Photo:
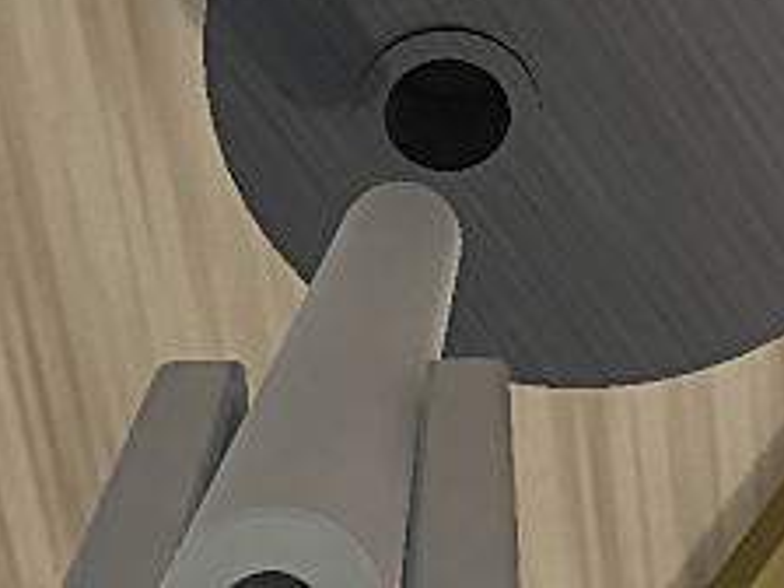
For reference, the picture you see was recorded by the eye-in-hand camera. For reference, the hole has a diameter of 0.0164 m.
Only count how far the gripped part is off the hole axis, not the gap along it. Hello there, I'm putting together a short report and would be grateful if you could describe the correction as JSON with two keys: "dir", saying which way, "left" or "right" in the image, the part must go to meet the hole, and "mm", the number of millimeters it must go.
{"dir": "right", "mm": 3.6}
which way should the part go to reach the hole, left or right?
right
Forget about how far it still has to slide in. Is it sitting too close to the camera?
No
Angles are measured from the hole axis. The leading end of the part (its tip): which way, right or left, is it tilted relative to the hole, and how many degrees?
Right, 3°
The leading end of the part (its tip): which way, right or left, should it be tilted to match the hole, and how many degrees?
Left, 3°
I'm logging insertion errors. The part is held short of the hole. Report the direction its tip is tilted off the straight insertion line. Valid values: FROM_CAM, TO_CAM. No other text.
FROM_CAM
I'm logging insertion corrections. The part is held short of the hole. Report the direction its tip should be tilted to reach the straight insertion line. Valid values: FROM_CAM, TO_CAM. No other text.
TO_CAM
